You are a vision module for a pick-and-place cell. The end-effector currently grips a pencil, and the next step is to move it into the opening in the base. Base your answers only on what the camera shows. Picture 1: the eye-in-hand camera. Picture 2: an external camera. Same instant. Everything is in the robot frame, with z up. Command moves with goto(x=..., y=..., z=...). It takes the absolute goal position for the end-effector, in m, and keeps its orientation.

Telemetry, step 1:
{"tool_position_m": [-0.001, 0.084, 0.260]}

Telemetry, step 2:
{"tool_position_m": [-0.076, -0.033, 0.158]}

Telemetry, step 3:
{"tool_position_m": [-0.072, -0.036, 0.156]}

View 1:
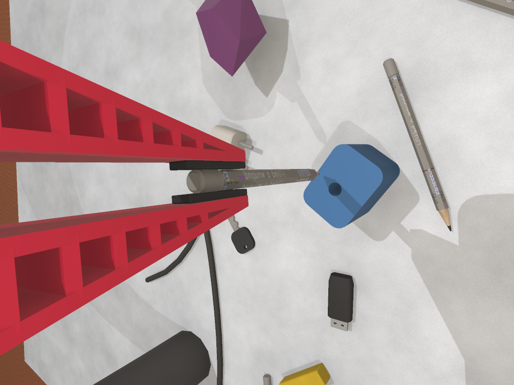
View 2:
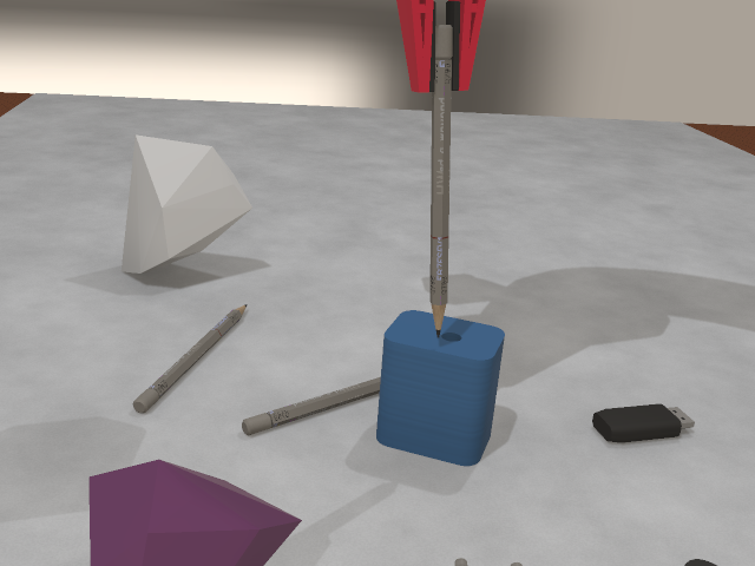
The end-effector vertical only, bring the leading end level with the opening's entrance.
goto(x=-0.072, y=-0.036, z=0.151)

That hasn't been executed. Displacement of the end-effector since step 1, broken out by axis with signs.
[-0.071, -0.120, -0.104]
